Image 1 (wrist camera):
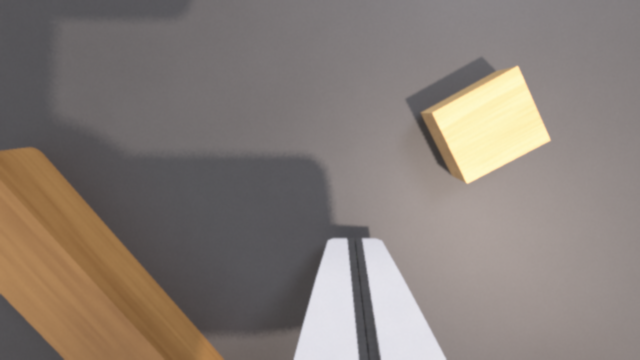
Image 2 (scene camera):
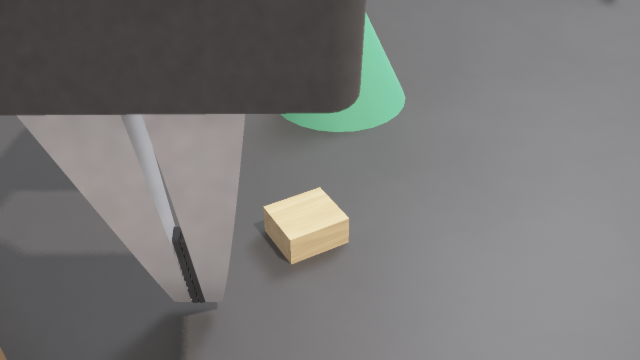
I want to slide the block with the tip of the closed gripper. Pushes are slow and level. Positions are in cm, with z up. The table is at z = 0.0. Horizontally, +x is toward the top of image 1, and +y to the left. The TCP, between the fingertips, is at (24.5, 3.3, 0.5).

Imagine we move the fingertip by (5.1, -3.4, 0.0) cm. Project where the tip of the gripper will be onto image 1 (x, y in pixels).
(470, 85)

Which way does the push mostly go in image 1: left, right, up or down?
up

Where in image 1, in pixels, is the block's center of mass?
(482, 125)

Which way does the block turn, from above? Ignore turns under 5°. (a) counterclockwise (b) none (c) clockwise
c
